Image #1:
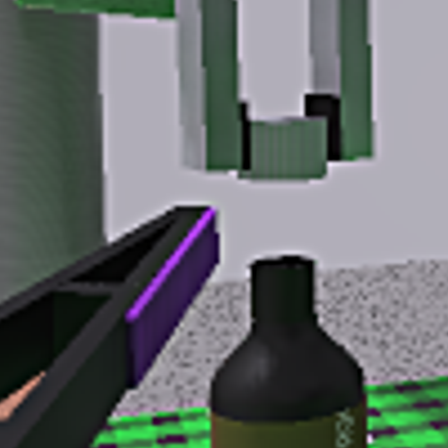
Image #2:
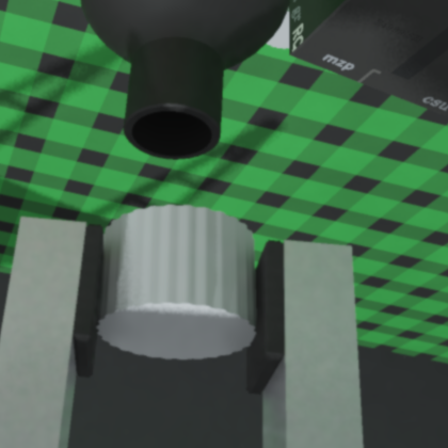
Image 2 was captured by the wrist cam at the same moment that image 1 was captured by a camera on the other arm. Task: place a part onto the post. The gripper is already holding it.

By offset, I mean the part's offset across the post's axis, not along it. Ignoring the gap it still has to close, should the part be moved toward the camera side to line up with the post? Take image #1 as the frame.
Yes

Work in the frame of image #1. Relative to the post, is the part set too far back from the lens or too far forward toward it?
Too far back from the lens, 3.0 mm.

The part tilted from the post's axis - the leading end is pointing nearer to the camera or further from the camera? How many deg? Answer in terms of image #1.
Nearer, 1°

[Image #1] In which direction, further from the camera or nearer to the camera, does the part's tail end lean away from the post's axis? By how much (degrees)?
Further, 1°

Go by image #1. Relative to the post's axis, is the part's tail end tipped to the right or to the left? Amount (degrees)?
Right, 2°

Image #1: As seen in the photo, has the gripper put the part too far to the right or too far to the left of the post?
It has put it too far to the right.

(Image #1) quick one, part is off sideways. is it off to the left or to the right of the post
to the right
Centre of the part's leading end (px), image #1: [281, 176]
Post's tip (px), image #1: [282, 262]
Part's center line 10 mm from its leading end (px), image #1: [281, 129]
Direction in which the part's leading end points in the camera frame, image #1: [0.00, 1.00, 0.05]
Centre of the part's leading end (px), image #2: [178, 241]
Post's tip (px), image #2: [171, 134]
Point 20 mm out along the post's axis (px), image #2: [160, 265]
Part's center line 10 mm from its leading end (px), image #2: [176, 316]
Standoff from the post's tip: 17.6 mm
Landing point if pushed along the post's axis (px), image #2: [186, 125]
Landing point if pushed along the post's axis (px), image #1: [285, 259]
